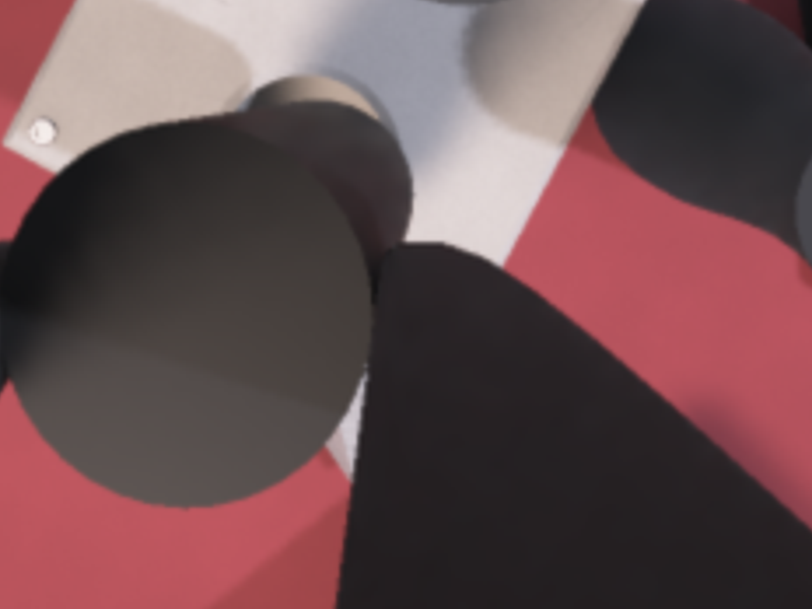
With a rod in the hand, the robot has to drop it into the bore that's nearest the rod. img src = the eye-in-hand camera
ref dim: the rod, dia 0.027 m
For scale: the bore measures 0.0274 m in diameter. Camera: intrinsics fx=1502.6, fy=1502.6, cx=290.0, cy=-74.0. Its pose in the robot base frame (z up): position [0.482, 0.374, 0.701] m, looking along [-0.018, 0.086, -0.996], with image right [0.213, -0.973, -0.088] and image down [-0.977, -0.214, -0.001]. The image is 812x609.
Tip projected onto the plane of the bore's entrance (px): (329, 167)
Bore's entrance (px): (303, 161)
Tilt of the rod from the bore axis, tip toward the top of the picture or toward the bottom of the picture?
Down
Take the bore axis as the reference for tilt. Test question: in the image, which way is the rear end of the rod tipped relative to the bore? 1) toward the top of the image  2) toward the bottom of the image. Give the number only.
1
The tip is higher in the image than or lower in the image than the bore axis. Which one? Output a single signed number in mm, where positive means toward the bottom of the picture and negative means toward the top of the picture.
0.8
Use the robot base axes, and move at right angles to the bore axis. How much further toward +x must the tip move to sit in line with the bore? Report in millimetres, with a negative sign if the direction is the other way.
-0.1
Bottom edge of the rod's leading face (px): (318, 290)
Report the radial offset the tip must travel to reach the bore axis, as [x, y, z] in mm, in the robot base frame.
[-0.1, 4.2, 0.0]
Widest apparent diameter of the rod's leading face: 191 px
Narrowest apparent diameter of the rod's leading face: 187 px
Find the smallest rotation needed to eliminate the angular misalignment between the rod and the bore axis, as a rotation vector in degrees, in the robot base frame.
[2, -5, 0]
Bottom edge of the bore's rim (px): (303, 247)
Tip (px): (319, 194)
